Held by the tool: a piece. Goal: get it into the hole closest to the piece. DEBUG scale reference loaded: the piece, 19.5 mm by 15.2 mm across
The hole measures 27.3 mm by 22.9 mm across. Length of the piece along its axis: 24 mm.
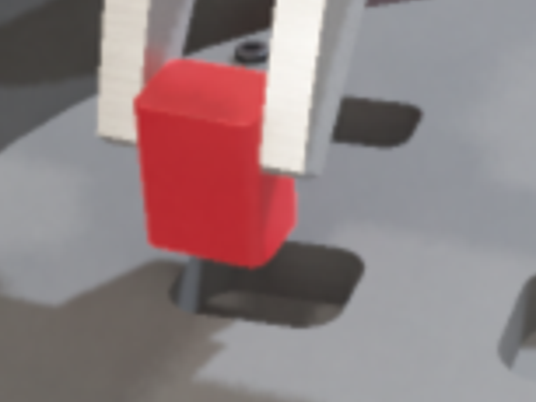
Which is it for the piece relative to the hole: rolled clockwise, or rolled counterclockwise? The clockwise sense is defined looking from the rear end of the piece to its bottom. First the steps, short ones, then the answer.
Across its bottom, its midline runs from [164, 220] to [282, 243]
Matched to the hole, that would run from [161, 223] to [284, 240]
So it's rolled about 6° clockwise
Final answer: Clockwise

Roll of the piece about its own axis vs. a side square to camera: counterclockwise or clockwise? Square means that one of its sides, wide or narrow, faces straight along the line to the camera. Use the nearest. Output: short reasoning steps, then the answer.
Across its bottom, its midline runs from [164, 220] to [282, 243]
Square to the camera, that would run from [157, 236] to [287, 227]
So it's rolled about 27° clockwise
Final answer: Clockwise

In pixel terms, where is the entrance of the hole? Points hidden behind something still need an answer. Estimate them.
[267, 279]

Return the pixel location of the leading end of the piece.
[222, 232]

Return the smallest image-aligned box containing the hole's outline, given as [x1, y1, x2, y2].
[156, 229, 375, 333]

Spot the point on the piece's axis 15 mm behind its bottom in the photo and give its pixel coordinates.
[215, 145]

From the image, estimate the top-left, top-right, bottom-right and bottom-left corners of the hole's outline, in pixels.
[208, 229], [375, 252], [331, 333], [156, 308]

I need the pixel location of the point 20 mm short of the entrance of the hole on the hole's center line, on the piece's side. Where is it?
[260, 164]

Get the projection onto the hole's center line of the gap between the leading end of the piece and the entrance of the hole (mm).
7.6

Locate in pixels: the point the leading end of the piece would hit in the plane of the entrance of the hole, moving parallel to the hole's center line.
[225, 274]
